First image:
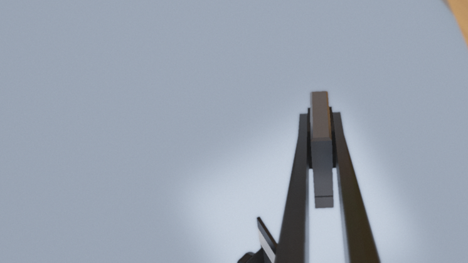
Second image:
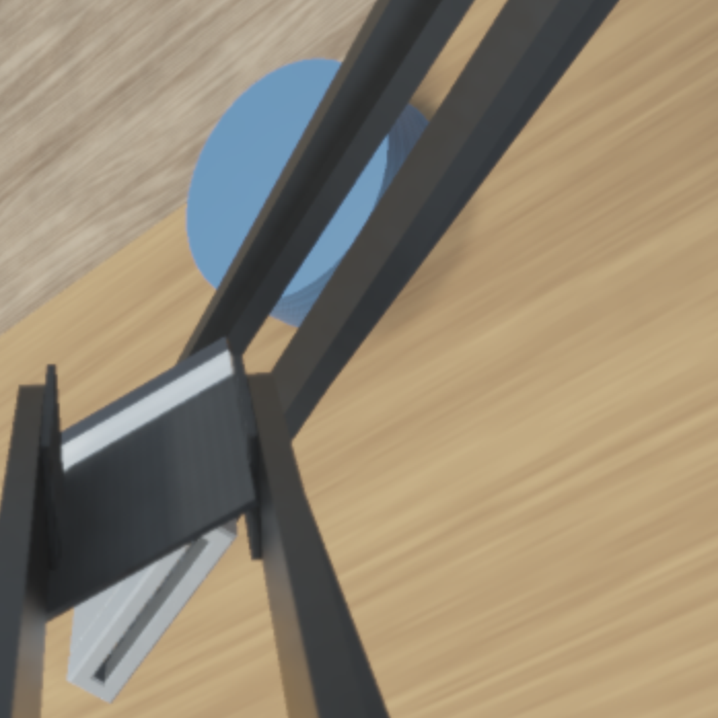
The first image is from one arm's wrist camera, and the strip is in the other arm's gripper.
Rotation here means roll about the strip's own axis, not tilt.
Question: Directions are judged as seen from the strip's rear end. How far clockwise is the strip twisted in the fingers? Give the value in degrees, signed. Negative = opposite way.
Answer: -29
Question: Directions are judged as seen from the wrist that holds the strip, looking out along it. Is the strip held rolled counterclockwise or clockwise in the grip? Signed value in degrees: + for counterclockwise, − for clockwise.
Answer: 29
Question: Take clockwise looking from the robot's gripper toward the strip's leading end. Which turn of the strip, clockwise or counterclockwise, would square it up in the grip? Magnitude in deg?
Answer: clockwise, 29°
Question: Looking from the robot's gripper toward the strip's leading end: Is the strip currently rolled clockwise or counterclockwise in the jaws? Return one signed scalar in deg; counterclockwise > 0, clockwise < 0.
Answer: 29
